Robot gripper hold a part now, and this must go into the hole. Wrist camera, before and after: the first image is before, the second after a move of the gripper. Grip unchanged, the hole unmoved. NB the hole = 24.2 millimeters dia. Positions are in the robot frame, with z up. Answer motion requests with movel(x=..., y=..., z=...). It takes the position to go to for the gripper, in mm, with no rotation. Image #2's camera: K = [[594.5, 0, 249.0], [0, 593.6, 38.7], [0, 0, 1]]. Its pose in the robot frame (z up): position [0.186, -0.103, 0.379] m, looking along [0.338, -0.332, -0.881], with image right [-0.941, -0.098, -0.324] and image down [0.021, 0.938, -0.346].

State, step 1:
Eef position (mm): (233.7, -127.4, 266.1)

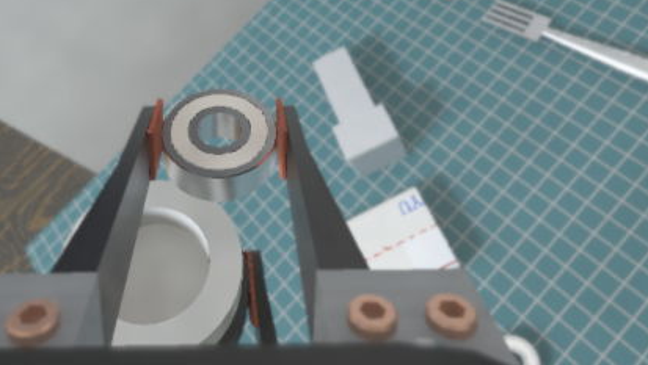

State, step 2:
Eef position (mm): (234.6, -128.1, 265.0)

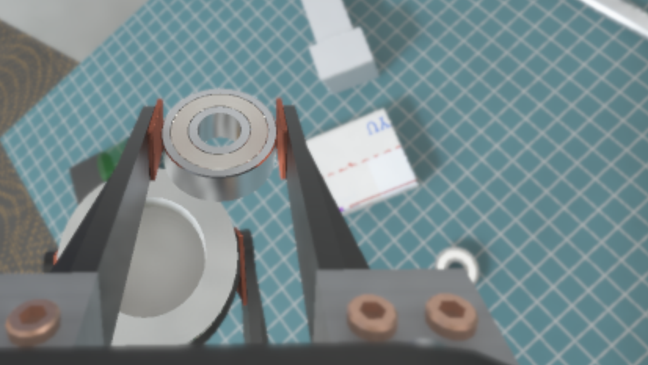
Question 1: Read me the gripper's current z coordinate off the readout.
265.0

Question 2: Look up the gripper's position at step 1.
(233.7, -127.4, 266.1)

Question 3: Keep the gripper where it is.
movel(x=234.6, y=-128.1, z=265.0)
